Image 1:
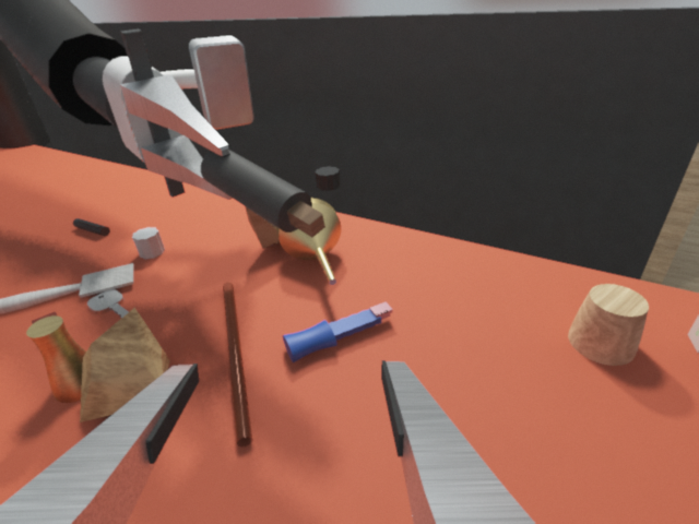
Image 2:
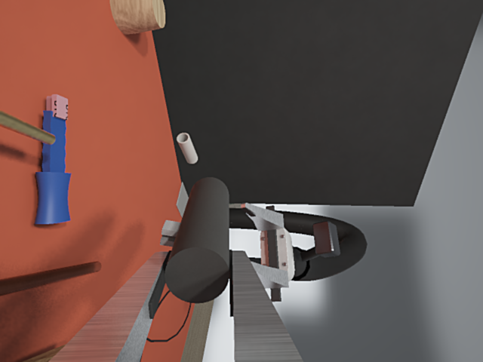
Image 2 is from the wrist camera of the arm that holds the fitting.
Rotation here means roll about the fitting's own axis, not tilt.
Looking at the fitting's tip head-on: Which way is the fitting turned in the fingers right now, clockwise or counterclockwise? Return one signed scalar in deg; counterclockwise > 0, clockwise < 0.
+11.8

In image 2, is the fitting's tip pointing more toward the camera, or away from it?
Away

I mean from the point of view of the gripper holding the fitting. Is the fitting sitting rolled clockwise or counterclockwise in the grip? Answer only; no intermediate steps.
Clockwise

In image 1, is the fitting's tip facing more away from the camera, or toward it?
Toward

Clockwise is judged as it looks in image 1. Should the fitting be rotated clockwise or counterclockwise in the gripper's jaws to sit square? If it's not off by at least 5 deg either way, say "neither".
Clockwise
